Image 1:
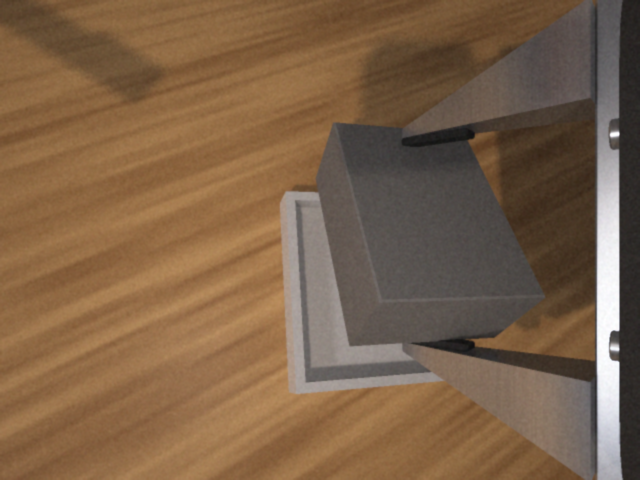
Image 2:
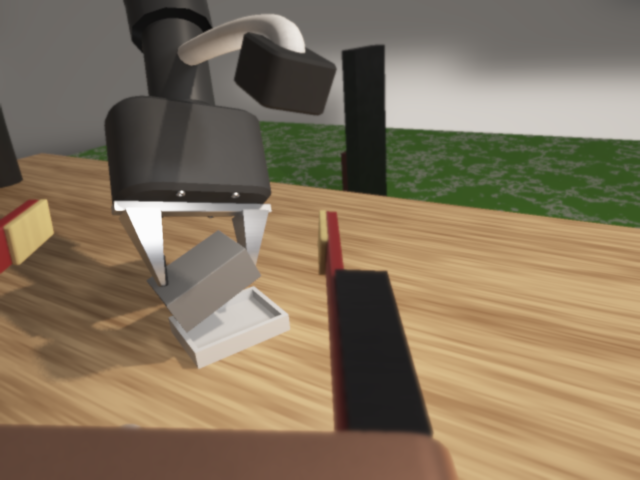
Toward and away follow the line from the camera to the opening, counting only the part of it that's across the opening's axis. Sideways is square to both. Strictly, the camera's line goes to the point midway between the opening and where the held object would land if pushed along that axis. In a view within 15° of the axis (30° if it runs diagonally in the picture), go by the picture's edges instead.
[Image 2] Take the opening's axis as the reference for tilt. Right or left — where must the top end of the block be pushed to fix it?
It must be pushed to the right.
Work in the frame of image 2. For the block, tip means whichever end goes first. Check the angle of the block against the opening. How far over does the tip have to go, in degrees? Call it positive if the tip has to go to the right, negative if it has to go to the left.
-19.4°
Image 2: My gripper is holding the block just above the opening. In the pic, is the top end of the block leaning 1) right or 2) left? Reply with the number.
2
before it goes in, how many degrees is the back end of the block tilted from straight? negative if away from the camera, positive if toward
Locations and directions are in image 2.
+5.9°
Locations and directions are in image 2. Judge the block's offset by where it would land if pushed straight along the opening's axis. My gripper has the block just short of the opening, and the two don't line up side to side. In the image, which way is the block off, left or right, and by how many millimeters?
Left, 6.5 mm
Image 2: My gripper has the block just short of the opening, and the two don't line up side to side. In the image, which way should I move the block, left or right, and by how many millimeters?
Right, 6.5 mm
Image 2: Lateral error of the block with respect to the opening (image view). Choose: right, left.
Left
